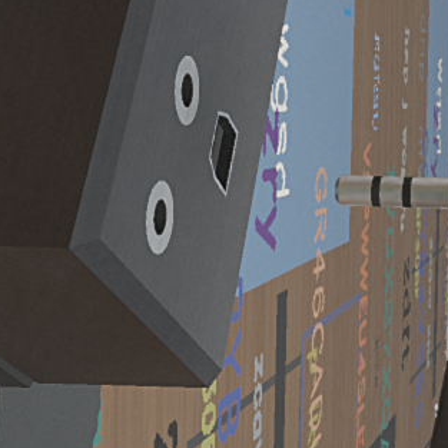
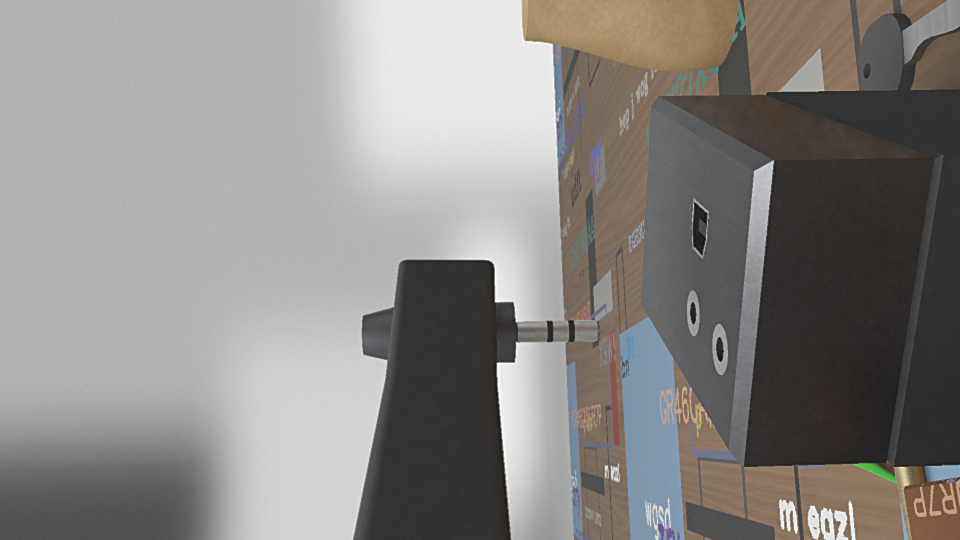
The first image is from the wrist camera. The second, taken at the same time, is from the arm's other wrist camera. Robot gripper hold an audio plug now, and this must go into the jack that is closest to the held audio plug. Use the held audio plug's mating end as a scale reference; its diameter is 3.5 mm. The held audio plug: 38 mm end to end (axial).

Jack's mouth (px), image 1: [159, 217]
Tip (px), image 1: [337, 190]
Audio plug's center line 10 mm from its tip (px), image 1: [424, 192]
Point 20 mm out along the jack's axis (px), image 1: [338, 222]
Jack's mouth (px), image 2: [720, 349]
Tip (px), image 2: [599, 330]
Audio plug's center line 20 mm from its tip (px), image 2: [477, 332]
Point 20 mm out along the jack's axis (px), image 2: [596, 352]
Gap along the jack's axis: 18.8 mm
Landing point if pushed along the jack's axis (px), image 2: [712, 327]
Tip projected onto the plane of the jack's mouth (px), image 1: [173, 185]

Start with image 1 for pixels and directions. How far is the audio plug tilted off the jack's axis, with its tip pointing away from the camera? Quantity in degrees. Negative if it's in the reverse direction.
0

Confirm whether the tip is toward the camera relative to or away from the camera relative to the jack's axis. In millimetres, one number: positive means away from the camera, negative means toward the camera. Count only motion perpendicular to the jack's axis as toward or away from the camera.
3.6

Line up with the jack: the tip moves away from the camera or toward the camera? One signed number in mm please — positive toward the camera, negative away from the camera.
3.6
